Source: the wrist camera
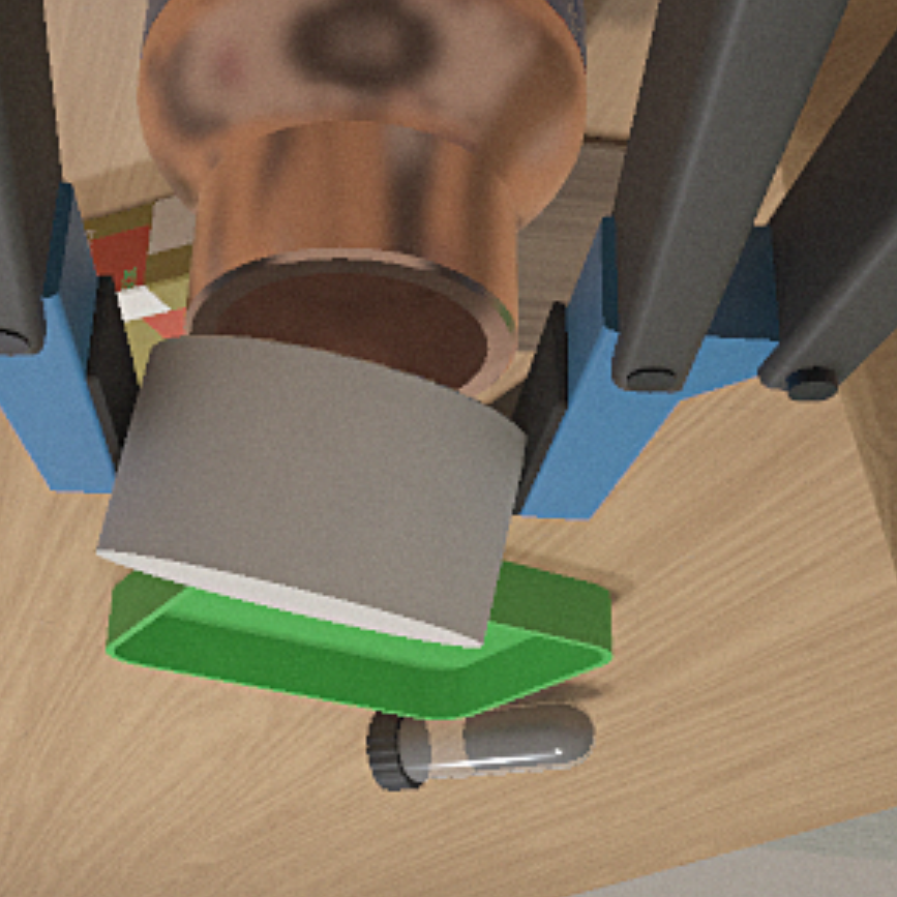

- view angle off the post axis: 59.8°
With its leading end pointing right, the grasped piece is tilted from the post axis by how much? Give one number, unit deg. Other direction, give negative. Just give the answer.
10.7
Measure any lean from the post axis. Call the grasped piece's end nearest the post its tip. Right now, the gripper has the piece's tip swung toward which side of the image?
Right
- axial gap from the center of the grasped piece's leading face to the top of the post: 0.98 cm
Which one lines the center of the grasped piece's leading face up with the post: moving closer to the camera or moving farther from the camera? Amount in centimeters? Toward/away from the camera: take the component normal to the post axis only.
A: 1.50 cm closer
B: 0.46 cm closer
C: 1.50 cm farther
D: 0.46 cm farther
D
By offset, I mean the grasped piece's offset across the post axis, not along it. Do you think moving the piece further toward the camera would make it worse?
Yes
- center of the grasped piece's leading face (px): (338, 400)
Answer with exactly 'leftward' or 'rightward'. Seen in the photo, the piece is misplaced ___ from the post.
leftward
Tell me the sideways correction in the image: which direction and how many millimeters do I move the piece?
Right, 1.1 mm
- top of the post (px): (350, 348)
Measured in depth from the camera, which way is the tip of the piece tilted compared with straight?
Toward the camera
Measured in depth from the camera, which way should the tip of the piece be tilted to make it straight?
Away from the camera
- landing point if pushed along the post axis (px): (342, 329)
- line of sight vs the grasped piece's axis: 78.0°
